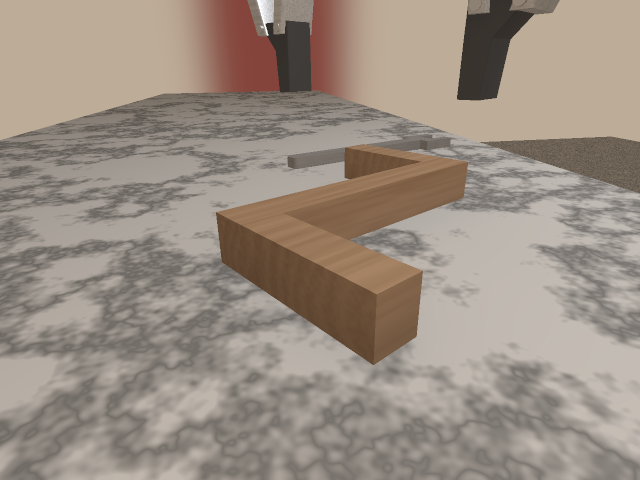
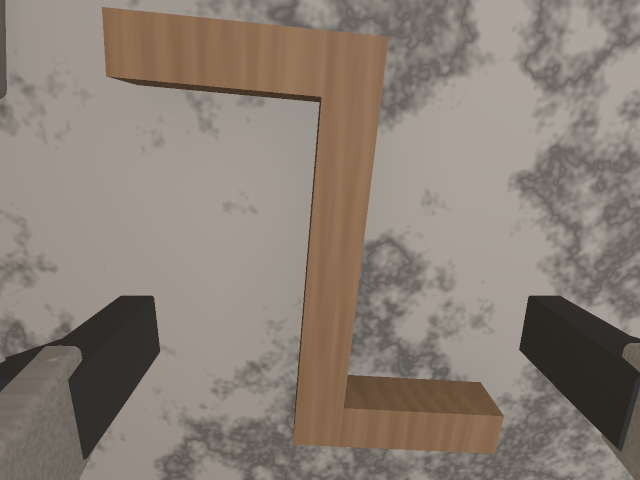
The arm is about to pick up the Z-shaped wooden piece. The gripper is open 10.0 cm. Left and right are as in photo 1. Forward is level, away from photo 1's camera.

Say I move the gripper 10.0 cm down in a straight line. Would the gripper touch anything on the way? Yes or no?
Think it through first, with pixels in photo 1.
Path of the gripper's tip: [370, 94] to [364, 276]
Height above the table: 6.7 cm to -3.3 cm
After 6.9 cm, a finger hits the table at [313, 202].
Answer: Yes
